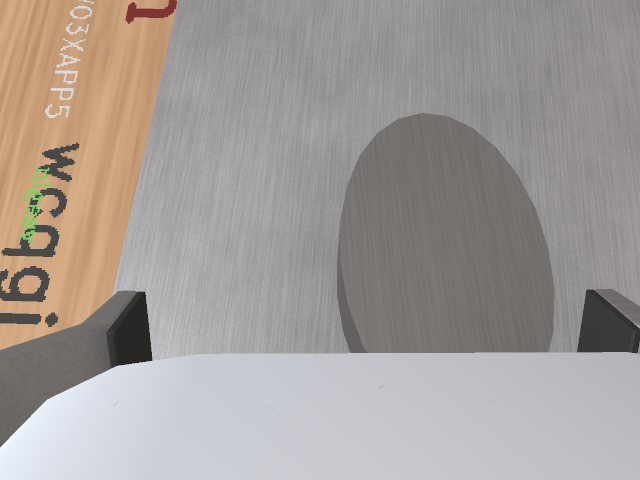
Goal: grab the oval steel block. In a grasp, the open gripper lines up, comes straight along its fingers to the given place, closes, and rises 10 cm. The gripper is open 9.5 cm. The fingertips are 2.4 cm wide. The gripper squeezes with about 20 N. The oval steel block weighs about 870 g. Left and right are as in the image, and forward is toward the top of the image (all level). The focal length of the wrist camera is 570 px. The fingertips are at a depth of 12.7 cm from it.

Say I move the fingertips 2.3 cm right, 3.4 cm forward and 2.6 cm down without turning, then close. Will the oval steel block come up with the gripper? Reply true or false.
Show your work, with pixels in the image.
Open fingertips: (270, 241) and (600, 239)
Their height above the table: 1.6 cm
Way in: clear.
The fingers overlap it by 3.0 cm from their tips.
Width at the pads: 5.3 cm
Once gripped, the pads press on it head-on.
Weight: about 870 g
Center of mass: (433, 274)
The pads can hold that.
Answer: true

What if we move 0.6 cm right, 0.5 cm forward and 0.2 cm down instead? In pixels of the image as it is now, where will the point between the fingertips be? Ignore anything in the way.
(387, 316)

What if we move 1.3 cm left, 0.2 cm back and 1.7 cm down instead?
(308, 360)

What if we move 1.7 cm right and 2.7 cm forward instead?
(432, 229)

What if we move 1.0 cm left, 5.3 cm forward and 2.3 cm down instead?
(321, 177)
